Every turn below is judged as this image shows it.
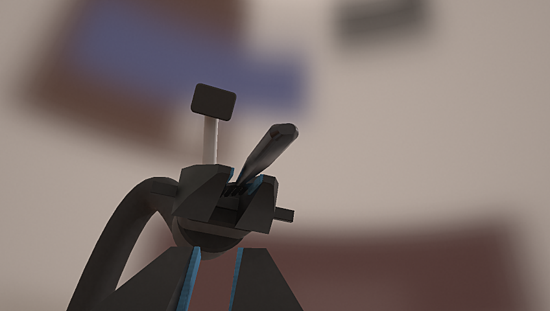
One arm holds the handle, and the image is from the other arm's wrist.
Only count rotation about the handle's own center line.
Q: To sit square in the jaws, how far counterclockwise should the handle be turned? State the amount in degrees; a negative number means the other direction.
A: -19.0
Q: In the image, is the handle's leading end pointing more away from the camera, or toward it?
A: Toward
